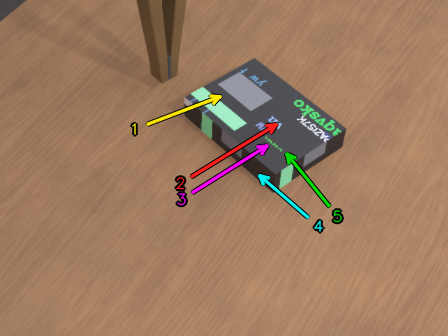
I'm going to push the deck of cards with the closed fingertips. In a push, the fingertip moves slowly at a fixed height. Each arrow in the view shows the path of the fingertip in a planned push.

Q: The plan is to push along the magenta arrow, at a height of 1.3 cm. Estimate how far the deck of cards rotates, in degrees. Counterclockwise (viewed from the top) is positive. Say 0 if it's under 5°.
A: 15
